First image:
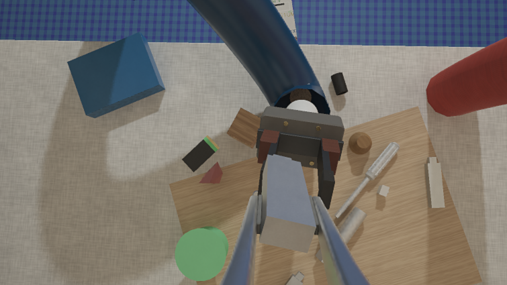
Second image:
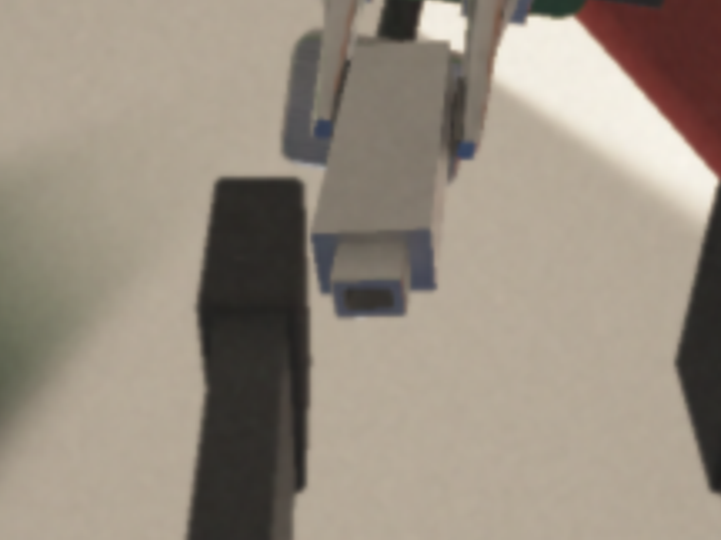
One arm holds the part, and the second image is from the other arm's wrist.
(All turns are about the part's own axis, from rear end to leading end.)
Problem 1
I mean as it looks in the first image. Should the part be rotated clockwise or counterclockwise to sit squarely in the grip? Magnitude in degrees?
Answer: 13° counterclockwise

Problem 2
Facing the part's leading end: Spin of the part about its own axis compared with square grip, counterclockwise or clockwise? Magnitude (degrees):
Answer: 13° counterclockwise

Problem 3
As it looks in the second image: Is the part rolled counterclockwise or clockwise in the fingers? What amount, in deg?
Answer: 13° counterclockwise

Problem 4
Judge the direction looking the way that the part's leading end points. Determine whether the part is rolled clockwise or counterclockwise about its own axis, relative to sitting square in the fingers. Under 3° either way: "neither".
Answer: clockwise
